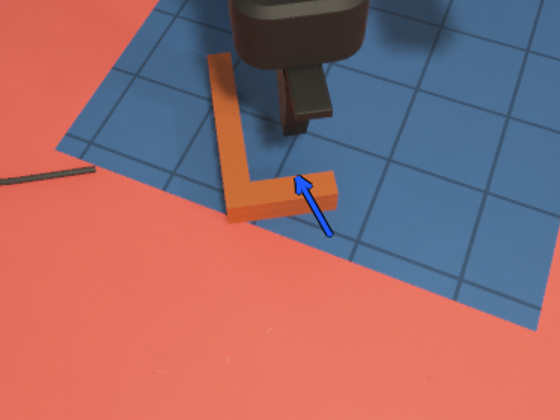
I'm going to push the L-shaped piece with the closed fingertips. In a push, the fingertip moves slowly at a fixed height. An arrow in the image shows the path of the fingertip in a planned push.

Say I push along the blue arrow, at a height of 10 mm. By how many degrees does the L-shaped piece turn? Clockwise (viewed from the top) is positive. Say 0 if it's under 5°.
-7
